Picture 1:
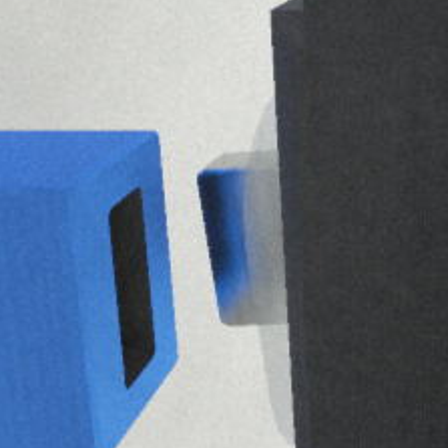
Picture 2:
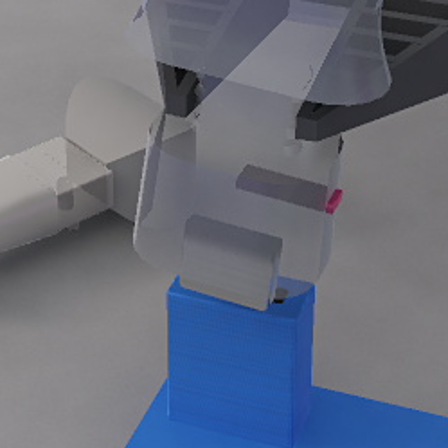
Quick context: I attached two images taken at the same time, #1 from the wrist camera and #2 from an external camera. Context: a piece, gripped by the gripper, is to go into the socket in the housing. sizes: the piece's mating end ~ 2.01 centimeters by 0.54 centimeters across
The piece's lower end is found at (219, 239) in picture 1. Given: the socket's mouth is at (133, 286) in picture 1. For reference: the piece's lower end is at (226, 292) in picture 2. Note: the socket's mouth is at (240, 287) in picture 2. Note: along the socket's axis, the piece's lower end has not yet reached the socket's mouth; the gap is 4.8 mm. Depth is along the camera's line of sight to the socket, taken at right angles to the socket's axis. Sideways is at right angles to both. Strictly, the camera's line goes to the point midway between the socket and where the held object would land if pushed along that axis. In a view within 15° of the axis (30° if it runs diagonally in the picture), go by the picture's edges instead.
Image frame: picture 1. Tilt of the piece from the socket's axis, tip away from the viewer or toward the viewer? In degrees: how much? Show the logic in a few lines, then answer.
Tip at (219, 239)
10 mm back along its center line: (301, 234)
If it were straight, that would be at (303, 239)
The difference has a component of 2.3 px toward the viewer
At about 2.65 px/mm, that's 2.3 / 2.65 = 0.9 mm
Its back end leans asin(0.9 / 10) = 5° that way, so its tip points away from the viewer
=> away, 5°

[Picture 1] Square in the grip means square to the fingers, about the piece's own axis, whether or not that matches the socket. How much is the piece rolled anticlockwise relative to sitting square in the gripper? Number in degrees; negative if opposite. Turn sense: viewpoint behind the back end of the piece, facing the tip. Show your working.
Across its tip, its midline runs from (207, 164) to (231, 311)
Square in the fingers, that would run from (207, 164) to (231, 311)
So it's rolled about 0°
=> 0

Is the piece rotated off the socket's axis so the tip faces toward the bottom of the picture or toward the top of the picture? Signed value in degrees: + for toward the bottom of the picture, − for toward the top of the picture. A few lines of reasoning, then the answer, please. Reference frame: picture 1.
Tip at (219, 239)
10 mm back along its center line: (301, 234)
If it were straight, that would be at (303, 239)
The difference has a component of 4.2 px toward the top of the picture
At about 9.08 px/mm, that's 4.2 / 9.08 = 0.5 mm
Its back end leans asin(0.5 / 10) = 3° that way, so its tip points toward the bottom of the picture
=> 3

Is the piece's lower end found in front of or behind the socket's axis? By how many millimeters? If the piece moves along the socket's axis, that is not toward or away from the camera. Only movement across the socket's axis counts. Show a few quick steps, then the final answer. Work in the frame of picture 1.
Picture 1: tip at (219, 239), socket at (133, 286)
Picture 2: tip at (226, 292), socket at (240, 287)
Let g be the gap along the axis, d the offset away from picture 1's camera, and s the offset downward in picture 1
s ≈ -4.8 mm
In picture 1 it looks 7.9 mm out along the axis: 0.88 g + 0.47 d + 0.01 s = 7.9
In picture 2 it looks -1.3 mm out along the axis: 0.81 g - 0.37 d + 0.45 s = -1.3
Solving: g = 4.7 mm, d = 8.0 mm
=> behind, 8.0 mm
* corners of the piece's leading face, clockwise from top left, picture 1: (195, 174), (218, 155), (241, 298), (220, 326)
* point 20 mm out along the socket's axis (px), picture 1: (322, 285)
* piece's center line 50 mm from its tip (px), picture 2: (252, 85)
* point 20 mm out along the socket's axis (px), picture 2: (242, 210)
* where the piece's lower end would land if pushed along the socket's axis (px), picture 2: (225, 311)
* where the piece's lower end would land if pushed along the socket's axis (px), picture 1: (179, 239)

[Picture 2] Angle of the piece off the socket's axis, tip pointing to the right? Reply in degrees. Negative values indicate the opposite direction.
-5

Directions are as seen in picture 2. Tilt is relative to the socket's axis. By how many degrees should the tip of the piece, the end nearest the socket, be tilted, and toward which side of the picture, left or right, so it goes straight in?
5° to the right
